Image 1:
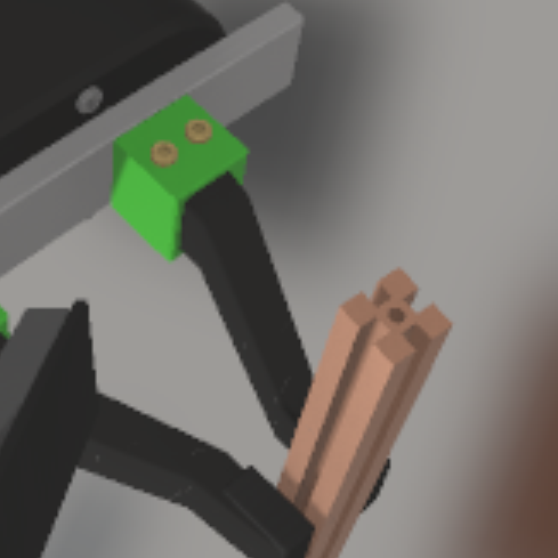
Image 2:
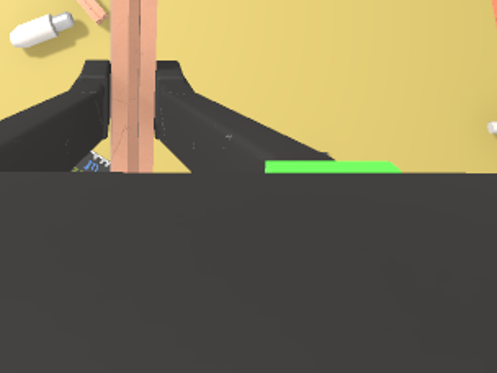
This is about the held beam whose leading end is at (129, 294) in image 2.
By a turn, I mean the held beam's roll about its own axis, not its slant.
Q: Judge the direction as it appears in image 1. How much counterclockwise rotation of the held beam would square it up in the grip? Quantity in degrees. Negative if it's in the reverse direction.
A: +4
